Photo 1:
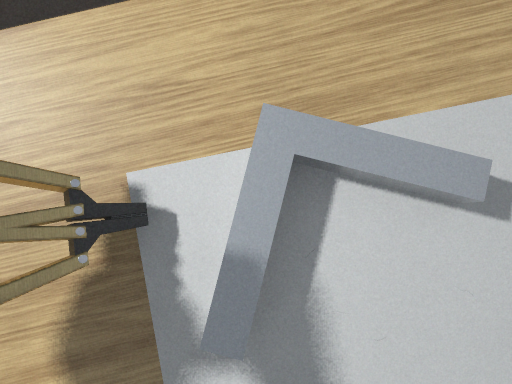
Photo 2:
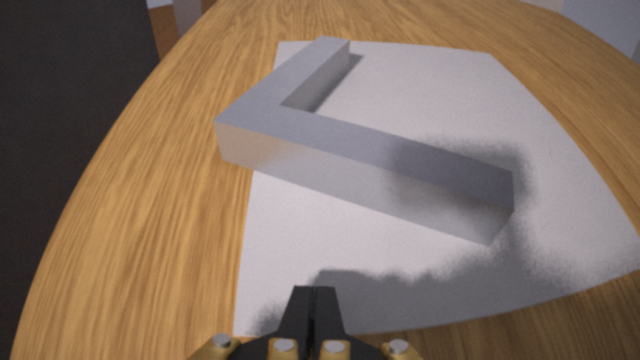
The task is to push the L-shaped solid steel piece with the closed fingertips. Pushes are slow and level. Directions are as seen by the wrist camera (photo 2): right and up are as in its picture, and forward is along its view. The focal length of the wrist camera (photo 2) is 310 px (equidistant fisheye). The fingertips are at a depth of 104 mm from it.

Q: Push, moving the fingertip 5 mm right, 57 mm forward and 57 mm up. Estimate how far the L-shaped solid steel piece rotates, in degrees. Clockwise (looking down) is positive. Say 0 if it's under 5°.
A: 0

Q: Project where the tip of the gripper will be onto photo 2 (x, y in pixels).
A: [326, 155]

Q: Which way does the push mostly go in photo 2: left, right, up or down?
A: up

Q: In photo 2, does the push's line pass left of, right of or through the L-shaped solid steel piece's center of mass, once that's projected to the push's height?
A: Through it
